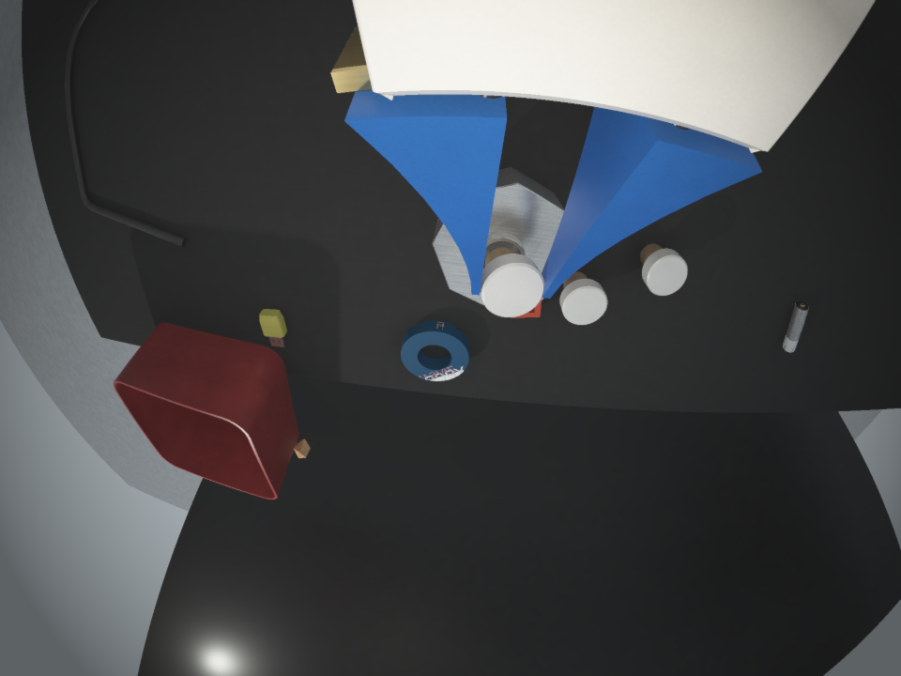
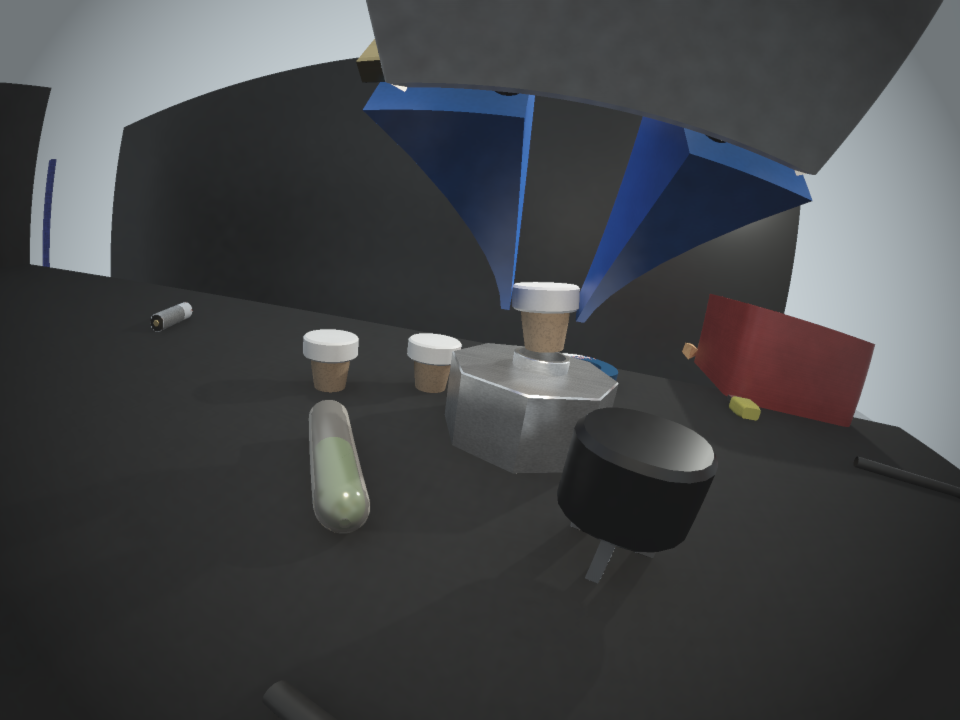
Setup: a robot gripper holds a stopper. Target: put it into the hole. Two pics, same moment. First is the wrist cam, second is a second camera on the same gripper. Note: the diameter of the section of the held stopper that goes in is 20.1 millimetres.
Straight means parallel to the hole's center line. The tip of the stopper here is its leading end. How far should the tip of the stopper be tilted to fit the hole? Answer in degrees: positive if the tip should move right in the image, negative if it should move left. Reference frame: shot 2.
-8°

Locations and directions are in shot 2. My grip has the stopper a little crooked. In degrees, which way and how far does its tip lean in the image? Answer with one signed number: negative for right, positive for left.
-8°
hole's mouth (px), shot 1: (501, 259)
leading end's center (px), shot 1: (501, 262)
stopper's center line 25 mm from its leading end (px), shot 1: (513, 290)
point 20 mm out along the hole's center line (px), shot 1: (504, 280)
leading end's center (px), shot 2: (544, 347)
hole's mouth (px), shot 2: (542, 354)
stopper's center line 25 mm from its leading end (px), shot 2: (545, 289)
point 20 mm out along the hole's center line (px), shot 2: (550, 308)
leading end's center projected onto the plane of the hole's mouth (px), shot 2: (542, 354)
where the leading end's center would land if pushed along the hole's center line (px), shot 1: (501, 259)

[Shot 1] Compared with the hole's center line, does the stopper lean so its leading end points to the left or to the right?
left
